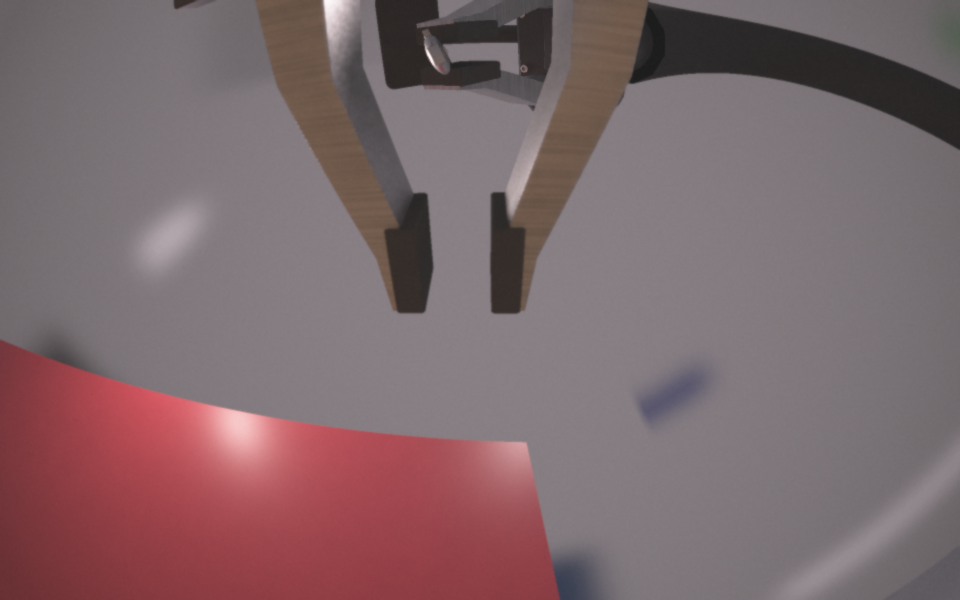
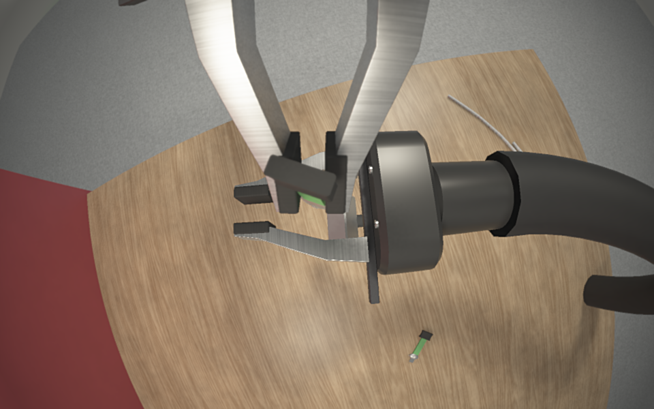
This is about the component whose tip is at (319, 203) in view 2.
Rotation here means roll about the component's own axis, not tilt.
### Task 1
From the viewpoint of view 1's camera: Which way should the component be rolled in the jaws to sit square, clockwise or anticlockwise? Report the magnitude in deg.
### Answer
20° clockwise

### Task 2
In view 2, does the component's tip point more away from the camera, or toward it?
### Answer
away

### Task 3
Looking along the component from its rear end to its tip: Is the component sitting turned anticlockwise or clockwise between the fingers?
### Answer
clockwise

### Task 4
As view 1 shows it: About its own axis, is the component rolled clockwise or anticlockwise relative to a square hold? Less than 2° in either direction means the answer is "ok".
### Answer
anticlockwise

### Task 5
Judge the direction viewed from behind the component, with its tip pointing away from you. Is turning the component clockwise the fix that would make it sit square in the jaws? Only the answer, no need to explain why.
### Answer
no
